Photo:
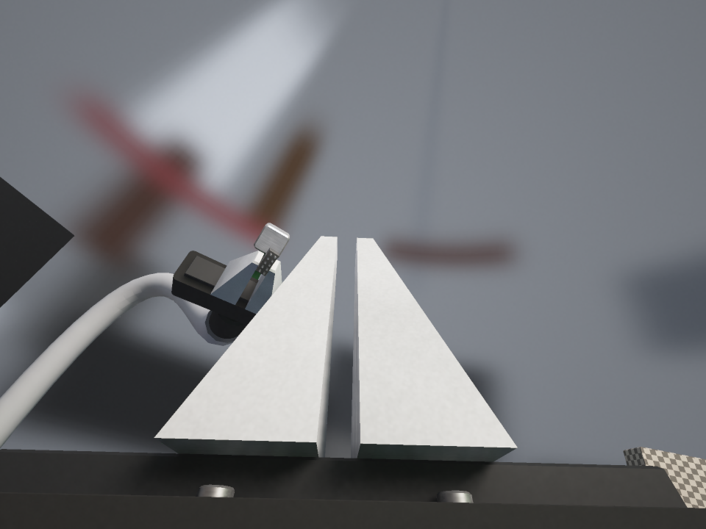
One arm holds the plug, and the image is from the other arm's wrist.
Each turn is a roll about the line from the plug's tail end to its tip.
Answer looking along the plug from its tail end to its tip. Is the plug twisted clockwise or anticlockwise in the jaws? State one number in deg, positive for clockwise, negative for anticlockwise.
-6.1
